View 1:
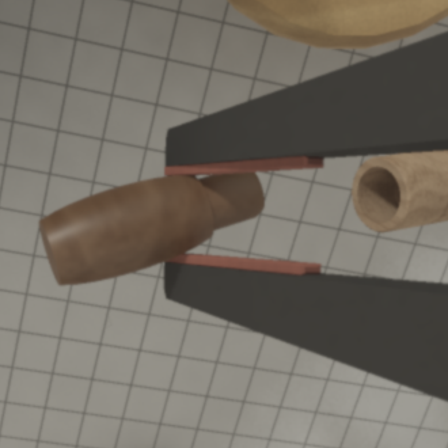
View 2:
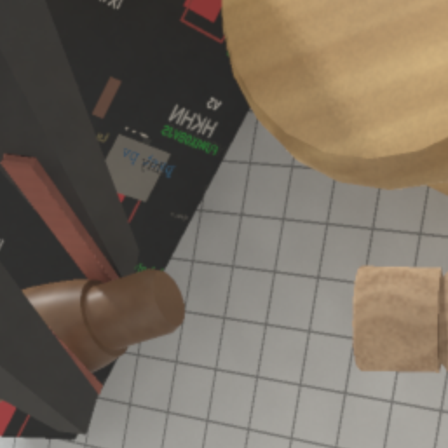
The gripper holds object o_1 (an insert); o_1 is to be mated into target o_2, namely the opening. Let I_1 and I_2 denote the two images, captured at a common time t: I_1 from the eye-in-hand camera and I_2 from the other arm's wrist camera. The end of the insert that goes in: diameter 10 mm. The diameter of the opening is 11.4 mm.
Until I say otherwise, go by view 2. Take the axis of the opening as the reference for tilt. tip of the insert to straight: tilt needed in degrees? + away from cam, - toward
+12°
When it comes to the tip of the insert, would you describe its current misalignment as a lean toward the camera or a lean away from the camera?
Toward
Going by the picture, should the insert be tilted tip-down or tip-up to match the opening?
tip-down
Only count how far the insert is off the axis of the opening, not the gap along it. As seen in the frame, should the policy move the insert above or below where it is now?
Below
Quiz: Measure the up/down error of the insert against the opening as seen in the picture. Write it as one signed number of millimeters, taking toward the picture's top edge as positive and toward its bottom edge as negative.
+2.3 mm
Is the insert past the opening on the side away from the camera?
Yes
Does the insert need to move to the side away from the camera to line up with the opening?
No
